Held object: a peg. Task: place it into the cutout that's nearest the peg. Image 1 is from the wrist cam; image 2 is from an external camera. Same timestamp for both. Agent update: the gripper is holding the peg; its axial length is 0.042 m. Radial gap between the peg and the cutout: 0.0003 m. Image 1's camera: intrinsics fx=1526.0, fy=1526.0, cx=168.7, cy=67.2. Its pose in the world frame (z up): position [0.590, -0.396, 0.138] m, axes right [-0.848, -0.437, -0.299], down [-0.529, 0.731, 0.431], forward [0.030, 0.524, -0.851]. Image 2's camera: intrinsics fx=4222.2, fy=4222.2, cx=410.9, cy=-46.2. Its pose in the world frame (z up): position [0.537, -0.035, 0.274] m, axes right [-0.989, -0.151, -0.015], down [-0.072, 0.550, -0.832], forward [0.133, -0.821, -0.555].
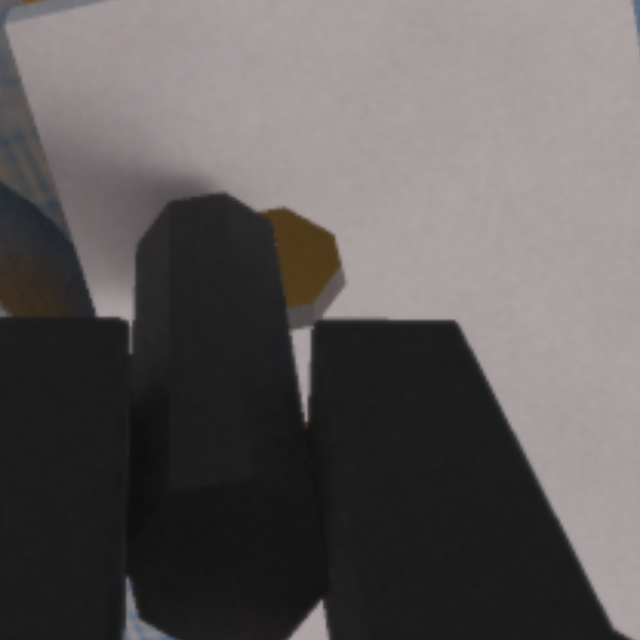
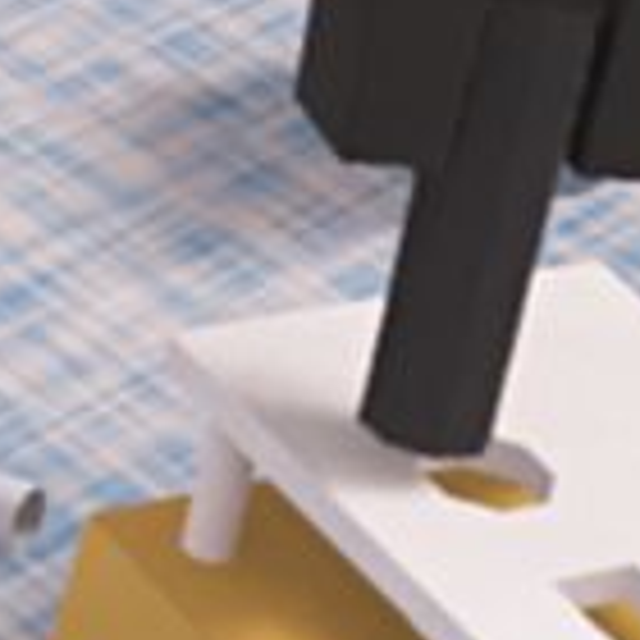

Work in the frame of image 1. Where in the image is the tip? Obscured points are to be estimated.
(209, 258)
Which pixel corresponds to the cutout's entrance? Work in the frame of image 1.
(271, 273)
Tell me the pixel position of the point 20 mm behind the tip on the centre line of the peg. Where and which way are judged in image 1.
(216, 377)
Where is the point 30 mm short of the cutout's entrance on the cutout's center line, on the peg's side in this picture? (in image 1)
(279, 494)
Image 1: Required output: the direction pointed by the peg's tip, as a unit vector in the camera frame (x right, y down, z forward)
[0.00, -0.31, 0.95]
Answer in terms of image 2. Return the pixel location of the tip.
(425, 426)
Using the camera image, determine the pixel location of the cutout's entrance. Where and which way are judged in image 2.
(486, 470)
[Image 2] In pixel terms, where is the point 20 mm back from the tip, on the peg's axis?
(475, 222)
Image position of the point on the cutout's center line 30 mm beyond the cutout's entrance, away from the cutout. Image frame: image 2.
(561, 176)
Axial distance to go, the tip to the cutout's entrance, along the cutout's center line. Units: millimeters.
2.8 mm
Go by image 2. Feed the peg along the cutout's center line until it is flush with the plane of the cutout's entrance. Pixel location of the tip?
(418, 453)
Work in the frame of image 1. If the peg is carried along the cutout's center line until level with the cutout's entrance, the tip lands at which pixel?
(209, 242)
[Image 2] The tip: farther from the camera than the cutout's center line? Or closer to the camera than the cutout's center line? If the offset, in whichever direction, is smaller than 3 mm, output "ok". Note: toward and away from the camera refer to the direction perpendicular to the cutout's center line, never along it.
ok
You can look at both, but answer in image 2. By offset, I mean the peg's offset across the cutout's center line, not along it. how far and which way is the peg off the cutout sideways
6.2 mm left
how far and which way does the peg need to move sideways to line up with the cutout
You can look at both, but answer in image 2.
6.2 mm right
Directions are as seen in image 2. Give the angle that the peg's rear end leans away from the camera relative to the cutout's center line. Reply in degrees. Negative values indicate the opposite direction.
5
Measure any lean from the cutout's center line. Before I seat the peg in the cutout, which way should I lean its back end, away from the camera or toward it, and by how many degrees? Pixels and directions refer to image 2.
Toward the camera, by 5 degrees.
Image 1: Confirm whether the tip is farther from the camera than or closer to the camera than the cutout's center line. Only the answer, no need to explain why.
Closer
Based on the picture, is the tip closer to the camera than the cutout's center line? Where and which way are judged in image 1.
Yes
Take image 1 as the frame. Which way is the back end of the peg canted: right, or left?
It's canted right.
